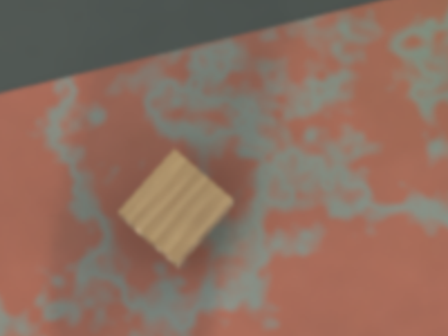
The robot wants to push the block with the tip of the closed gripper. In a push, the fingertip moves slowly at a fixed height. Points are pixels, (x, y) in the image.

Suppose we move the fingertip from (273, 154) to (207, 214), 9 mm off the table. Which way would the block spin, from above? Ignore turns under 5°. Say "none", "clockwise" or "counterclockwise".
clockwise
